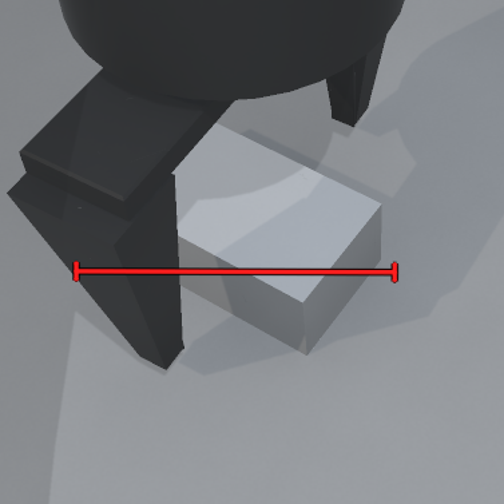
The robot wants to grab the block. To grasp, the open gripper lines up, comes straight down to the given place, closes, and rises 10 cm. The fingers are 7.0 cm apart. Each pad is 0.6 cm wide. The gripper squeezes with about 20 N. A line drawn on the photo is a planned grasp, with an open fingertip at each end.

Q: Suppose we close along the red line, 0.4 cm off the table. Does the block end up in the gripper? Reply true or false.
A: false
